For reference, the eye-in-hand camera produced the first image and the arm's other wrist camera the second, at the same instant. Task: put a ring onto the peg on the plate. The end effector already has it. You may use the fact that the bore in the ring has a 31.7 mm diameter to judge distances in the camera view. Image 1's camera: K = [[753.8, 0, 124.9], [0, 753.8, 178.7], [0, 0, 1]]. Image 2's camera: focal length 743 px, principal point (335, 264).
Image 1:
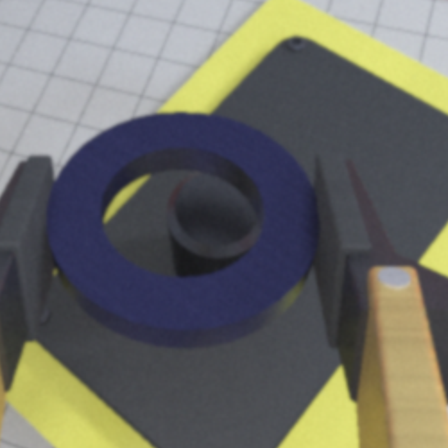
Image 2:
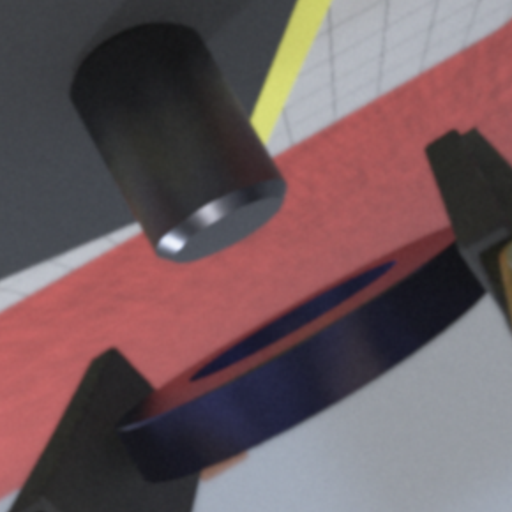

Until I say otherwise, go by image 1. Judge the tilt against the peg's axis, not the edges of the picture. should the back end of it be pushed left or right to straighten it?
left

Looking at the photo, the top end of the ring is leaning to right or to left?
right

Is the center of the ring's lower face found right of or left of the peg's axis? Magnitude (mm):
8 mm left

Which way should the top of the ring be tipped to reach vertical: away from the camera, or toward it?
toward

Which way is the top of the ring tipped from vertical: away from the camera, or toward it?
away

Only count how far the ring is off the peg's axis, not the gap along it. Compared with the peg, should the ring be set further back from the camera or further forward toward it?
Further back
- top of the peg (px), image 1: (217, 207)
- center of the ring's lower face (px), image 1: (181, 229)
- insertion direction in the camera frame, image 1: [0.11, 0.50, 0.86]
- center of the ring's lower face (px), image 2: (293, 319)
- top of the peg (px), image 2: (229, 231)
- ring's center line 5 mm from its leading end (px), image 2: (311, 351)
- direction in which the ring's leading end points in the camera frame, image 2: [-0.49, -0.87, -0.05]
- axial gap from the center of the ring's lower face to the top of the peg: 19 mm
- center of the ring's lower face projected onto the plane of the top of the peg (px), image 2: (225, 200)
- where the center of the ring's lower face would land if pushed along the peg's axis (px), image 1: (185, 267)

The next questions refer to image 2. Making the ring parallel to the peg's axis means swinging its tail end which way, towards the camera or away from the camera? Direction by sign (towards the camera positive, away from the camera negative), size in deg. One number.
11
